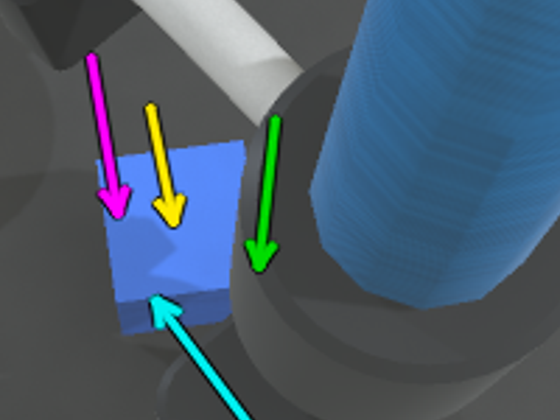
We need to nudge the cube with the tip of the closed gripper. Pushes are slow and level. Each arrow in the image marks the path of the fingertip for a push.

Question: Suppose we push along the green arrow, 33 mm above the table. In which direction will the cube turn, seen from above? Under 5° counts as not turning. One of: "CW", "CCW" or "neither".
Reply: CW
